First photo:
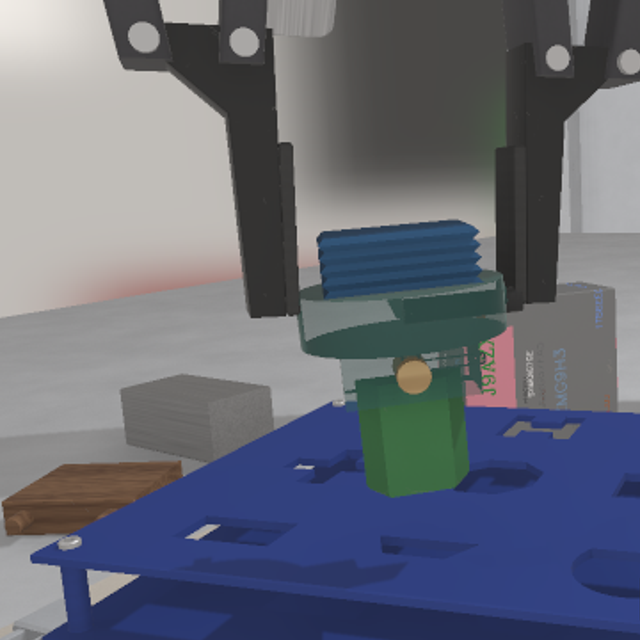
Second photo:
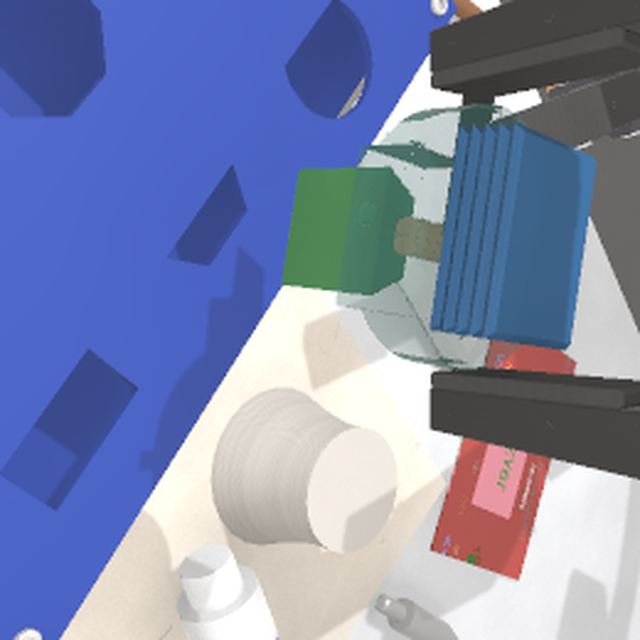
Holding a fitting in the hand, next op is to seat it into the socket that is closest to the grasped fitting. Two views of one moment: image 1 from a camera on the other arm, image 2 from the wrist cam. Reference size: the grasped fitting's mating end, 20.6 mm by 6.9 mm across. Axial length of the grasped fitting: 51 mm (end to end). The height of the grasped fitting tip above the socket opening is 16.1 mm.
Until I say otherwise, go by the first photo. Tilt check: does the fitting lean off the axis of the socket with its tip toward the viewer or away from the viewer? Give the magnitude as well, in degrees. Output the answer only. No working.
Away, 1°
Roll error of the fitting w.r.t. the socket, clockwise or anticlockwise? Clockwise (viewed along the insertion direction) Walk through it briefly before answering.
Across its tip, its midline runs from [373, 494] to [468, 479]
Matched to the socket, that would run from [378, 484] to [465, 489]
So it's rolled about 30° anticlockwise
Final answer: Anticlockwise
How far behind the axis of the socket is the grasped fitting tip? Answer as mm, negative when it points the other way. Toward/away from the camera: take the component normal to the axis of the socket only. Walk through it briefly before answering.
The first photo: tip at [421, 486], socket at [421, 547]
The second photo: tip at [303, 230], socket at [214, 223]
Let g be the gap along the axis, d the offset away from the first photo's camera, and s the offset to the right in the first photo
s ≈ 0.8 mm
In the first photo it looks 11.6 mm out along the axis: 0.92 g + 0.4 d = 11.6
In the second photo it looks 15.7 mm out along the axis: 0.57 g - 0.79 d + 0.24 s = 15.7
Solving: g = 16.1 mm, d = -8.0 mm
Final answer: -8.0
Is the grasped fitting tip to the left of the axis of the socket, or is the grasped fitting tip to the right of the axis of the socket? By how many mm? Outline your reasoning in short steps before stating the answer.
Tip at [421, 486], socket at [421, 547]
Gap along the axis ≈ 16.1 mm
Pushed straight in, it lands at [426, 563]
Its miss has a component of 4.0 px to the right
Scale that way ≈ 4.95 px/mm
Offset = 4.0 / 4.95 = 0.8 mm
Final answer: Right, 0.8 mm
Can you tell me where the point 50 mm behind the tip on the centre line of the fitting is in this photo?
[394, 232]
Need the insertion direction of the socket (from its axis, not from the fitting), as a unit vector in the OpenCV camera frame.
[0.04, 0.98, 0.17]
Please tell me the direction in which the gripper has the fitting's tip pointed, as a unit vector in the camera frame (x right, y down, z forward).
[0.07, 0.98, 0.20]
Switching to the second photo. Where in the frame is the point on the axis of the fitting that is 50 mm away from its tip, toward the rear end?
[544, 242]
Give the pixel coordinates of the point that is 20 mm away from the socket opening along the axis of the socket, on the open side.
[282, 222]
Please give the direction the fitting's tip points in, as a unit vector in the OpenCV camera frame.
[-0.67, -0.08, 0.74]
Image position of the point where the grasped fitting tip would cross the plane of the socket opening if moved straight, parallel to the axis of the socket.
[249, 231]
